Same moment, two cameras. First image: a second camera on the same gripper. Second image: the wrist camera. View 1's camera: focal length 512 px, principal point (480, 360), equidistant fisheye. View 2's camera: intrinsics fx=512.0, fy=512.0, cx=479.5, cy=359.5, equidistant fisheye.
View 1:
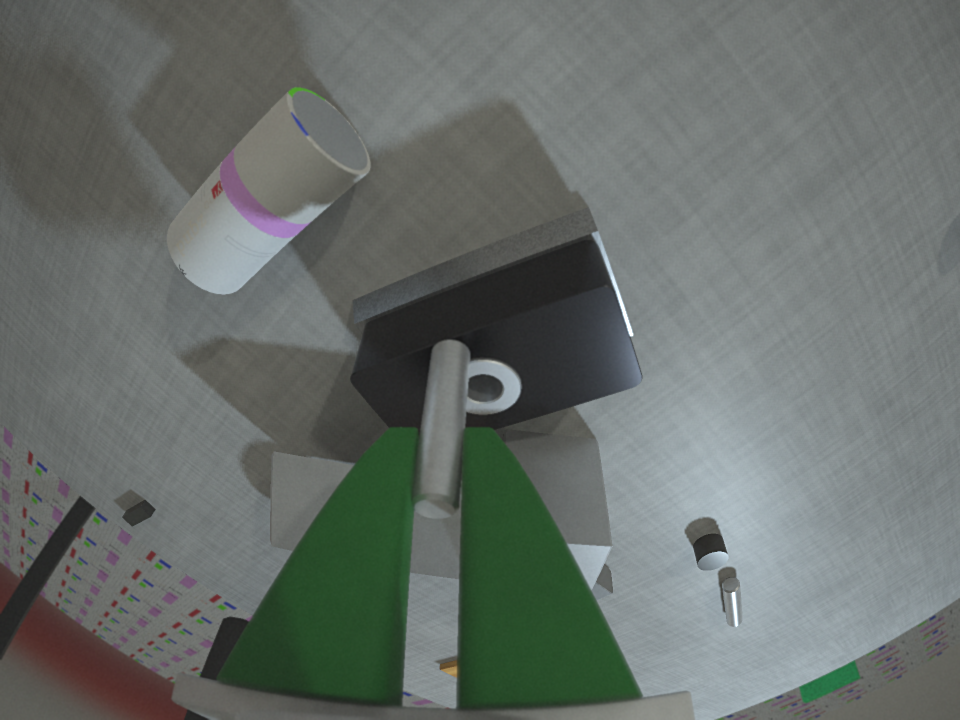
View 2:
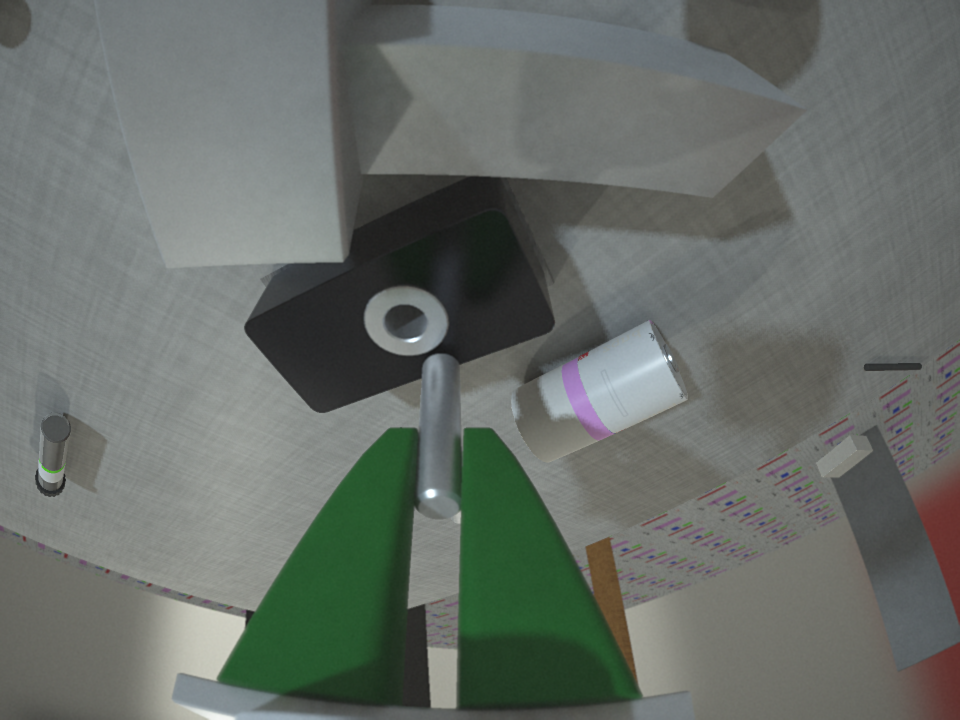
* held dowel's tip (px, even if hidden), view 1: (451, 351)
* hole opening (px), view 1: (483, 389)
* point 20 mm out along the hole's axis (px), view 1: (482, 441)
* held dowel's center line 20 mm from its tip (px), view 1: (445, 406)
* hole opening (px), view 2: (405, 323)
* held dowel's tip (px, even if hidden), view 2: (441, 366)
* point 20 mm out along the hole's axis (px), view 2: (397, 372)
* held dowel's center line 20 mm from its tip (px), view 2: (440, 414)
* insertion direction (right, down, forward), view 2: [-0.01, -0.64, 0.77]
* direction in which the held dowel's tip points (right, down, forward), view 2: [-0.04, -0.61, 0.79]
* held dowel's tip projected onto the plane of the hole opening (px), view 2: (441, 365)
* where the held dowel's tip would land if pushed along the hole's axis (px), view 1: (451, 350)
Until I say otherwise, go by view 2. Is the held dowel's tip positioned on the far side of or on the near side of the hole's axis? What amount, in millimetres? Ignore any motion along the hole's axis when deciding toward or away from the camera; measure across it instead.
far side, 13.6 mm
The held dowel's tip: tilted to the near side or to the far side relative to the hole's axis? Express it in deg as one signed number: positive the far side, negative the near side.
3.0
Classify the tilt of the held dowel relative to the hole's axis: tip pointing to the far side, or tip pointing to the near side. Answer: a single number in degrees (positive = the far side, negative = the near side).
3.0
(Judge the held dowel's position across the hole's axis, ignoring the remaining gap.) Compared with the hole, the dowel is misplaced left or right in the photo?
Right
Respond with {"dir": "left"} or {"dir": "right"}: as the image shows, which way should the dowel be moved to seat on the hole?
{"dir": "left"}
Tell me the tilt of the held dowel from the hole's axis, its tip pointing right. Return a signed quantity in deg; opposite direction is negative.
-1.3
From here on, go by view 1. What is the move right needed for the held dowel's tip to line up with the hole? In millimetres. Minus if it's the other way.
9.6
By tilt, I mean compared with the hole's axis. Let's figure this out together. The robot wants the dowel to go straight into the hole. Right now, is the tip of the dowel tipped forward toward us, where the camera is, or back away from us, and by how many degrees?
Forward toward us, 2.8 degrees.
